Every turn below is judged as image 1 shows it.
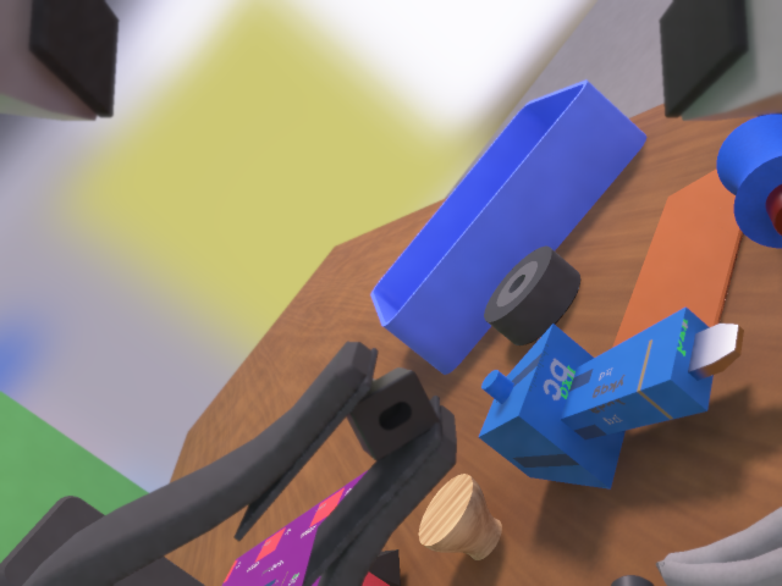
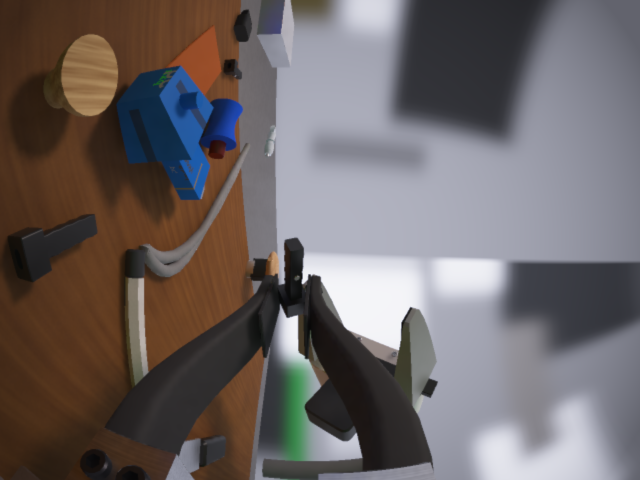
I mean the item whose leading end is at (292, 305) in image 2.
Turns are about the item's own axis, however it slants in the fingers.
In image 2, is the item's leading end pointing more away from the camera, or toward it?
away
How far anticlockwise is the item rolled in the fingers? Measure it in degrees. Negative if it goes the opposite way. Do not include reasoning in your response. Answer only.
-24
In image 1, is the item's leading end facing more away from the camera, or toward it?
toward
